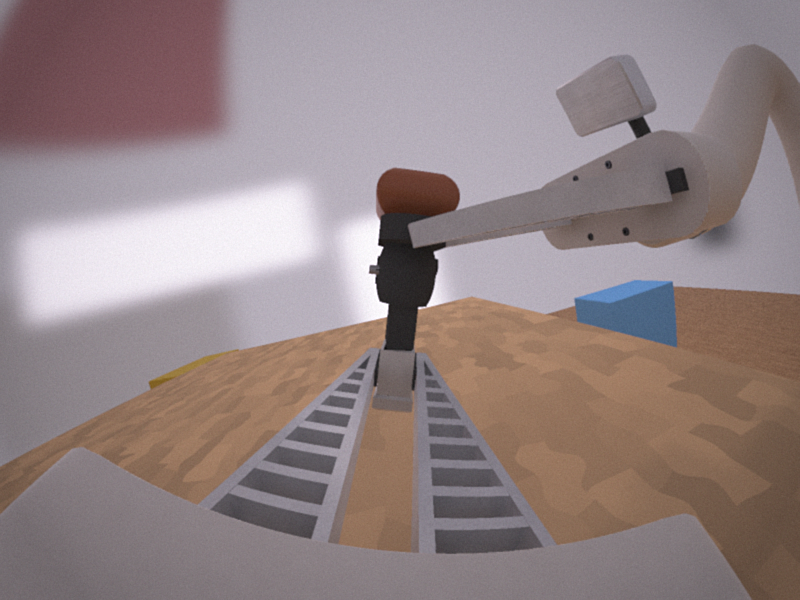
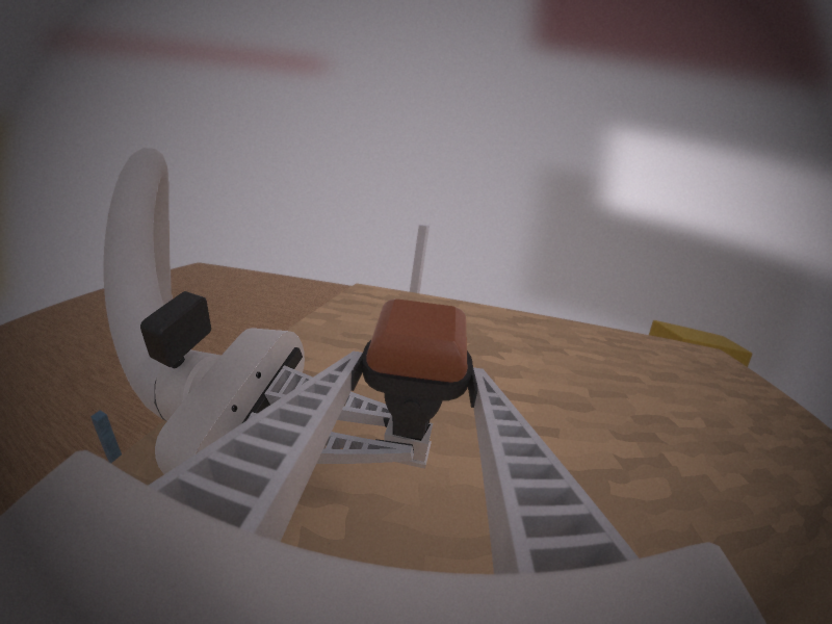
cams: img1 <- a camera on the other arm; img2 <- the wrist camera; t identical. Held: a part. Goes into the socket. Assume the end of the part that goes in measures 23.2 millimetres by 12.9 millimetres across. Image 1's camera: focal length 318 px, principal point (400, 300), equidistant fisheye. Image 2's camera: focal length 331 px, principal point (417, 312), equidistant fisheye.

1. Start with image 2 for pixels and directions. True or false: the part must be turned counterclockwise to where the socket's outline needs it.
False
